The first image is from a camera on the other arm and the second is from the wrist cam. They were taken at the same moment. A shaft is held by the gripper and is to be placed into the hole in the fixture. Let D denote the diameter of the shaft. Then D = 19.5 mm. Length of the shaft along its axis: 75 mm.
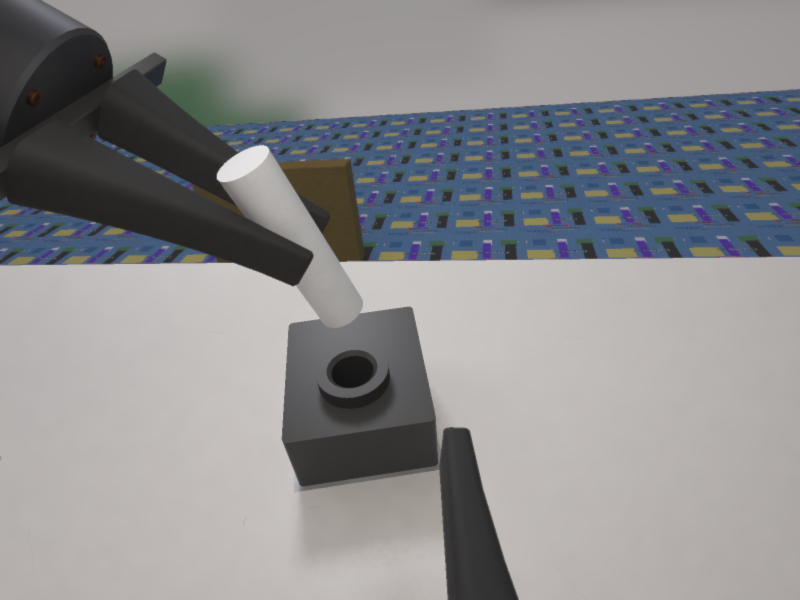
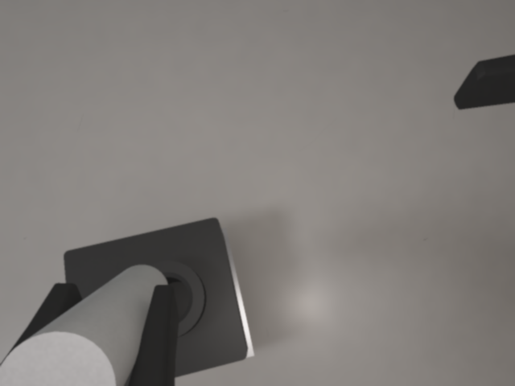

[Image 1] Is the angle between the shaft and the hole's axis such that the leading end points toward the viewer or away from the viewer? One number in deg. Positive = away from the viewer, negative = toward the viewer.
0.2
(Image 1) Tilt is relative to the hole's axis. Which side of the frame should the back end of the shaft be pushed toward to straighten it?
Right
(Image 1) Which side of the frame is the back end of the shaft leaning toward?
Left
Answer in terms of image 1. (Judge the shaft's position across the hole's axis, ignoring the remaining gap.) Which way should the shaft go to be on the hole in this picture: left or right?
left
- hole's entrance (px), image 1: (351, 368)
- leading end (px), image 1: (342, 309)
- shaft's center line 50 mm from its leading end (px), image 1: (281, 220)
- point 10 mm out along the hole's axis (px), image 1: (348, 353)
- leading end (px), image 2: (141, 291)
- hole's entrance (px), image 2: (166, 299)
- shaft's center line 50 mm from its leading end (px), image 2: (99, 339)
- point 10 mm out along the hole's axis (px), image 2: (161, 297)
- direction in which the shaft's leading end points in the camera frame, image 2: [-0.11, 0.04, 0.99]
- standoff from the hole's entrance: 3.57 cm
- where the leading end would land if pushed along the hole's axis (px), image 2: (163, 297)
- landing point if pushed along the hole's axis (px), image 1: (353, 366)
